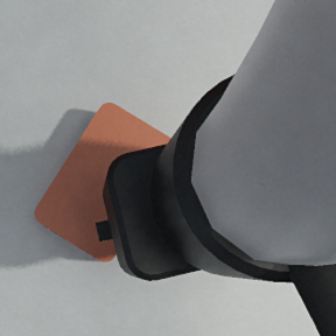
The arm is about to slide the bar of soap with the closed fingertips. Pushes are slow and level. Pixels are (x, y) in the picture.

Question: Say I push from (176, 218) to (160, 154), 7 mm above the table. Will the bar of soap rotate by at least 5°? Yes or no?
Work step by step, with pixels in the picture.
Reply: In the picture, it goes mostly up.
The center of mass is at (106, 183).
The push's line passes right of the center of mass.
Pushing up, right of the center of mass, turns it counterclockwise.
Answer: Yes
